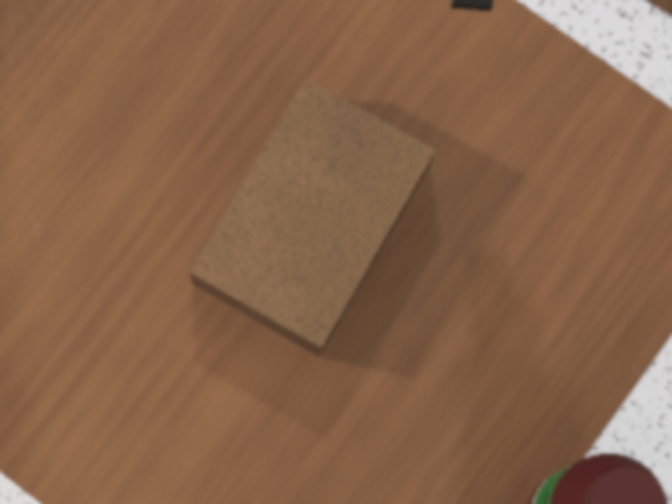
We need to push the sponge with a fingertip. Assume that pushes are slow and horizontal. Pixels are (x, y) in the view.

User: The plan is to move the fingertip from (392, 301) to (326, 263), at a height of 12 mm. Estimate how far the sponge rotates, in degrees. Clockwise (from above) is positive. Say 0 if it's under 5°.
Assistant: 12
